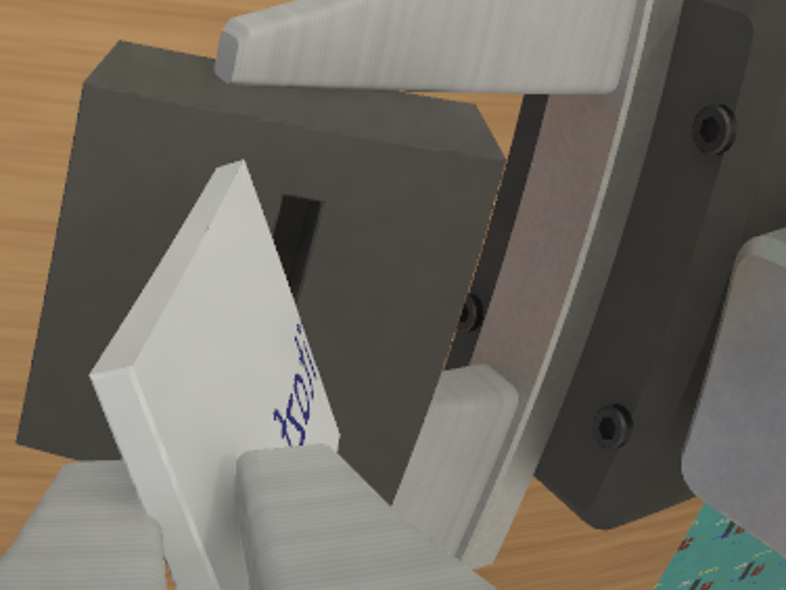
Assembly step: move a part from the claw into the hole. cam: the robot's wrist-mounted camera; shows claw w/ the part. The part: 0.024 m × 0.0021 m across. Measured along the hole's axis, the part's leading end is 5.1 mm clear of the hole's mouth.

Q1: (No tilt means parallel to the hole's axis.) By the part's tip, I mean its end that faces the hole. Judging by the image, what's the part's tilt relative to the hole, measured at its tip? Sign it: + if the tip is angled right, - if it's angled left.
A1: 5°
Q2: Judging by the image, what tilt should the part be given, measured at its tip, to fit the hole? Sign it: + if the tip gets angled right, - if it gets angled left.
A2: -5°
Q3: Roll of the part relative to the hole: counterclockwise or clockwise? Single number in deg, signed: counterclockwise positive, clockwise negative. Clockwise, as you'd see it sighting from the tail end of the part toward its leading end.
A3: 31
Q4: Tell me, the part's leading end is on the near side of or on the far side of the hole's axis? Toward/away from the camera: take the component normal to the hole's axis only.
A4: Near side
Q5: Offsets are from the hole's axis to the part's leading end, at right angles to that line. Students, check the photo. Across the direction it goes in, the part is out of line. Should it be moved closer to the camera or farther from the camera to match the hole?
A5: Farther
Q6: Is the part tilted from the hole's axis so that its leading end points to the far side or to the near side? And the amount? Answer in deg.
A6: 1° to the far side
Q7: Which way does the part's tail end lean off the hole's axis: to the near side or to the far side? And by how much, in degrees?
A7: 1° to the near side
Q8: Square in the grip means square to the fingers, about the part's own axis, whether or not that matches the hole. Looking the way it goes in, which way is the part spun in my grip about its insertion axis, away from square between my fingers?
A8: Counterclockwise
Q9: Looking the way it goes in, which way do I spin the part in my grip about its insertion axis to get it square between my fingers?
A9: Clockwise
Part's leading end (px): (282, 307)
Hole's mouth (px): (266, 338)
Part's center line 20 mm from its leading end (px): (237, 450)
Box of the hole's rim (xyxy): [213, 195, 321, 462]
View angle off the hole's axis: 28°
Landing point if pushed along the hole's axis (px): (284, 278)
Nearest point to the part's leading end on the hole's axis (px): (262, 369)
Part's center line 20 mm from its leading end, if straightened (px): (266, 458)
